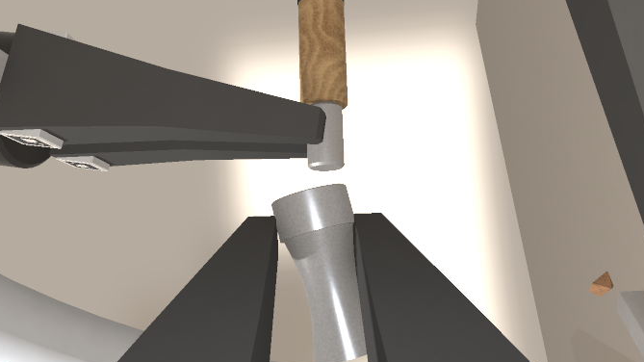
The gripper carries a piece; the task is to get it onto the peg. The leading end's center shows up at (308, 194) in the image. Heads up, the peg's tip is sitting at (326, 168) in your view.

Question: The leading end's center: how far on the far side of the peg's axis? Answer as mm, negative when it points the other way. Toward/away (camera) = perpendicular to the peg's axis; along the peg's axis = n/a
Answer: -63.4

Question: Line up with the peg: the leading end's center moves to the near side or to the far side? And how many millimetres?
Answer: far side, 63.4 mm

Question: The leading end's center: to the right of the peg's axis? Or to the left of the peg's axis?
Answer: left

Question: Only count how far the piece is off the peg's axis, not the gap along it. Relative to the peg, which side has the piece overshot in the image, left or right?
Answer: Left

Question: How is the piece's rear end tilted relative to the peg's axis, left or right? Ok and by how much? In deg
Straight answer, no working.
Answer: right, 13°

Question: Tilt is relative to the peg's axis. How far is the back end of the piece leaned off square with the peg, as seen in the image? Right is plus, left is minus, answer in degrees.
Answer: 13°

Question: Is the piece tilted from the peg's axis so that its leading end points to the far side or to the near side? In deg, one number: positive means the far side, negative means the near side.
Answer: -1

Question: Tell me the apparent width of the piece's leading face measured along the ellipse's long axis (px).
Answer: 77 px

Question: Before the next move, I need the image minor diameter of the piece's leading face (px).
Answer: 11 px

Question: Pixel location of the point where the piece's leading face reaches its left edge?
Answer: (271, 204)

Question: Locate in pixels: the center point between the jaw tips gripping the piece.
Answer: (315, 232)

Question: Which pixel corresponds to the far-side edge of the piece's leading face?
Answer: (309, 199)

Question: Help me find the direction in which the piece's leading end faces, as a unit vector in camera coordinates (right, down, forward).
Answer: [-0.25, -0.94, 0.23]
